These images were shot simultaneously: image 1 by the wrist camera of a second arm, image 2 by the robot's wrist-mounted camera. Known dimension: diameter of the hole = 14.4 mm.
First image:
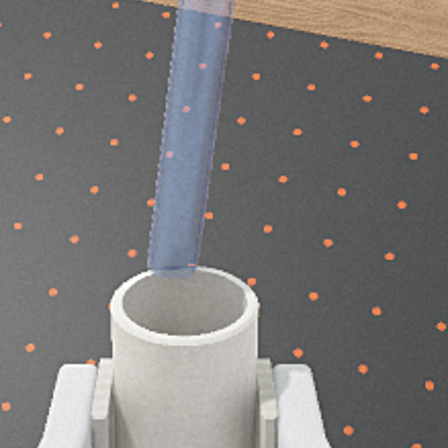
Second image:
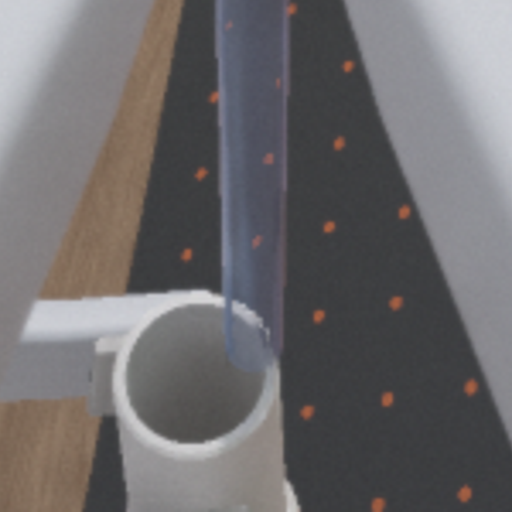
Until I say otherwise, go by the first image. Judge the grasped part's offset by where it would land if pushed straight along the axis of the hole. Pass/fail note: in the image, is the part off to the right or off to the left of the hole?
Off to the left
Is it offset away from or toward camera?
Away
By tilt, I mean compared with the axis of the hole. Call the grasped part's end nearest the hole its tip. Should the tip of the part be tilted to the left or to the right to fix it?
The tip should be tilted to the right.
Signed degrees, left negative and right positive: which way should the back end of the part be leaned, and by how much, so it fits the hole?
-7°
